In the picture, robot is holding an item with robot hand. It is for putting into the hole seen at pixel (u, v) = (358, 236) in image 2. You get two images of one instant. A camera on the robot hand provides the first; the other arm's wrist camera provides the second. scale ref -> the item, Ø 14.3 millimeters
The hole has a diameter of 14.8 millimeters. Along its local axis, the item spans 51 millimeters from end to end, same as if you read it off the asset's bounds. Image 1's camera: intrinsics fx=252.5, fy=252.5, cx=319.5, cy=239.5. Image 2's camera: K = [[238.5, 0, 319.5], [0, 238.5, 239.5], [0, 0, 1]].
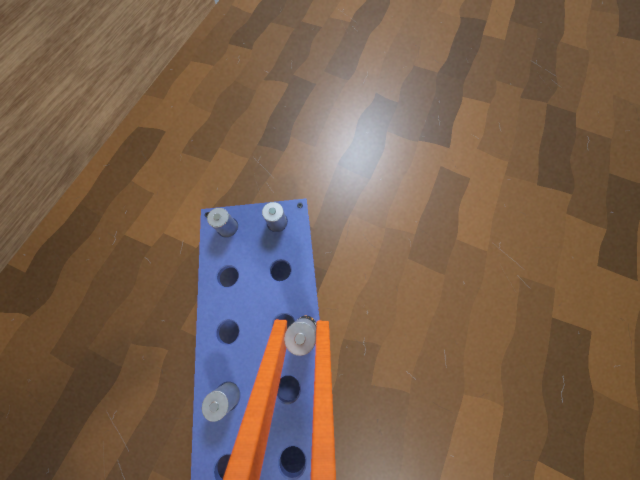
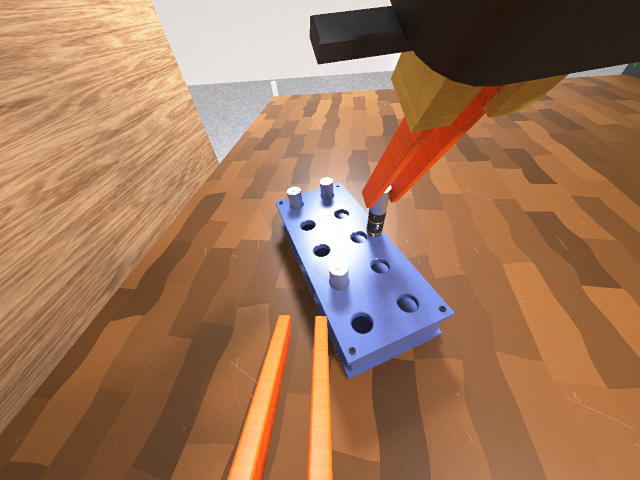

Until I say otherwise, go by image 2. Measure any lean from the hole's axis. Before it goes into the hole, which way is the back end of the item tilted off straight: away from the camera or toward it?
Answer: The back end is tilted 4° toward the camera.
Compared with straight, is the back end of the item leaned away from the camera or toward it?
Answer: Toward the camera
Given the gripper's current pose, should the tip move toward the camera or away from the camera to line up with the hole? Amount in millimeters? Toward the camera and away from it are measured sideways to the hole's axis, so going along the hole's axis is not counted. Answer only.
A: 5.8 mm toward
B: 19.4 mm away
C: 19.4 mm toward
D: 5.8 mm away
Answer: A
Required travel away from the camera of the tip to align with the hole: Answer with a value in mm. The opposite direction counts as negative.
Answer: -5.8
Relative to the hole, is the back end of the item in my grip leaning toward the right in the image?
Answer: Yes
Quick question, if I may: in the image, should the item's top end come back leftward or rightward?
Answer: It should come back 2° leftward.
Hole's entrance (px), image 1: (283, 325)
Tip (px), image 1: (305, 327)
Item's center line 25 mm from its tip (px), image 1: (303, 331)
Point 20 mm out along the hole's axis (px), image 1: (278, 326)
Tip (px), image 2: (374, 230)
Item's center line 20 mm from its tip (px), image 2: (376, 215)
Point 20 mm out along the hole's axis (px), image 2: (359, 220)
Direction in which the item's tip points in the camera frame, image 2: [0.06, 0.64, 0.77]
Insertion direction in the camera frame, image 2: [0.09, 0.69, 0.72]
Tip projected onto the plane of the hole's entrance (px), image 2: (373, 233)
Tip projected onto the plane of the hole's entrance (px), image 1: (306, 326)
